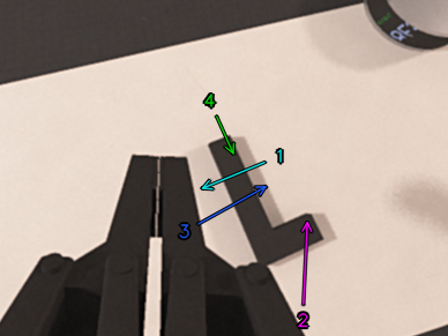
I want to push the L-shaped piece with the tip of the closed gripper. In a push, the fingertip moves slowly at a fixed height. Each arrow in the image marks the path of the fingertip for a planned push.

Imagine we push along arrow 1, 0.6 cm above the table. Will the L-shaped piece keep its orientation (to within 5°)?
No.
